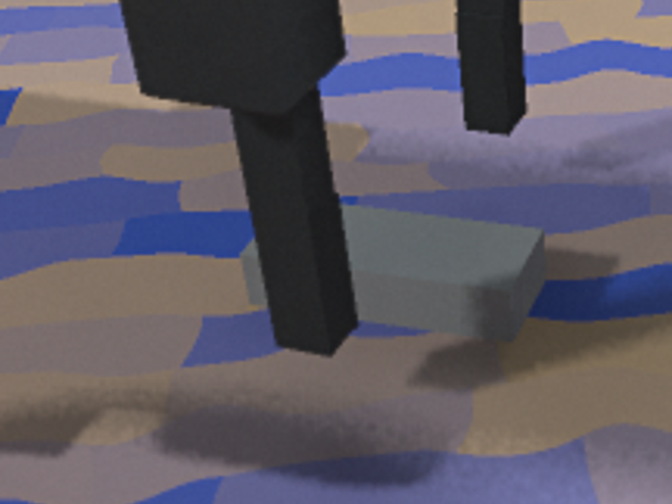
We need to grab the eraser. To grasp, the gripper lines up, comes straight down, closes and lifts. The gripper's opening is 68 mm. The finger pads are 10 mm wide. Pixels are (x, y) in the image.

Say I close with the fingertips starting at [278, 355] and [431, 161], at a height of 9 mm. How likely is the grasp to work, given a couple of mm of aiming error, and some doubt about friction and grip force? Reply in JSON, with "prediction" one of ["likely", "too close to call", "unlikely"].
{"prediction": "too close to call"}
